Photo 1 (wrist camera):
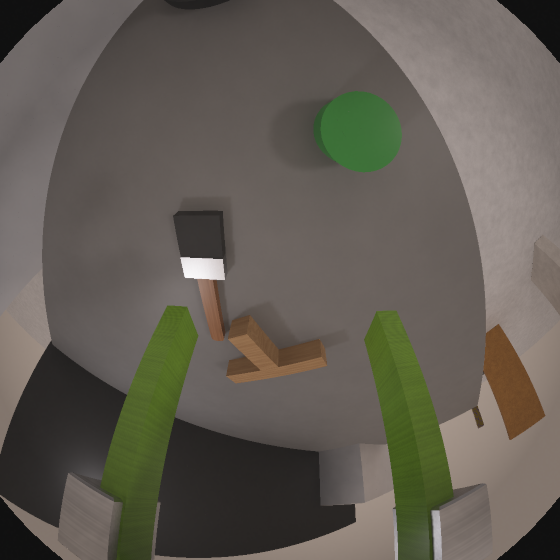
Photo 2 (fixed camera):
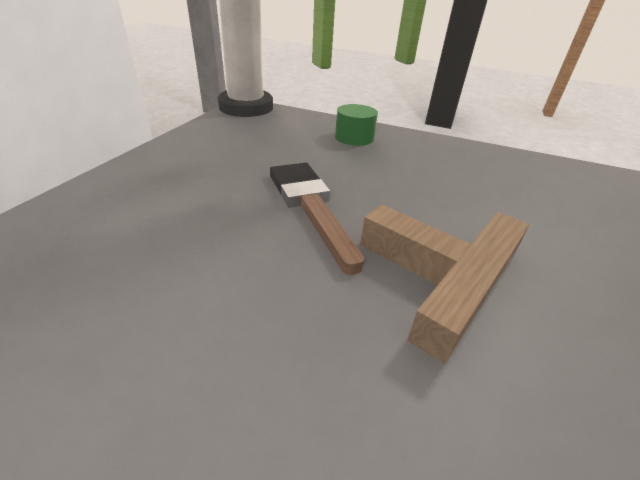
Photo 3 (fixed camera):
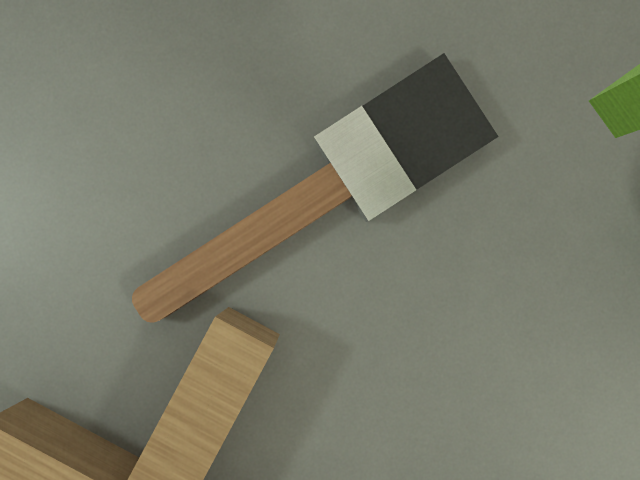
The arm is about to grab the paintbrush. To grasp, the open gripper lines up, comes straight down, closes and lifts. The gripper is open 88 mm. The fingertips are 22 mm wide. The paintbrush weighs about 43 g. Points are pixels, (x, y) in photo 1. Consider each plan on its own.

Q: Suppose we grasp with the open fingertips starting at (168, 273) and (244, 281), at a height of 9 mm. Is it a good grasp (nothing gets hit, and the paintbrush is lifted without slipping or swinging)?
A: Yes.

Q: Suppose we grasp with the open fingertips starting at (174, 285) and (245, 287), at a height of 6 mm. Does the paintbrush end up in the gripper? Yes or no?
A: Yes

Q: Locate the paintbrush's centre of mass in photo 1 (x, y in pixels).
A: (206, 276)

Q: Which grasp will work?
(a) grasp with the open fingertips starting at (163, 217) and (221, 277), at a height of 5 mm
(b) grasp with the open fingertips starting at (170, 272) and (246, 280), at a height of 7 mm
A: (b)

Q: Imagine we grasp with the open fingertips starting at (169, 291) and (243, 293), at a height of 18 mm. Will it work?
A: No

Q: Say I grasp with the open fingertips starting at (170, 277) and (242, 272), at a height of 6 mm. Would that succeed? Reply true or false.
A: true
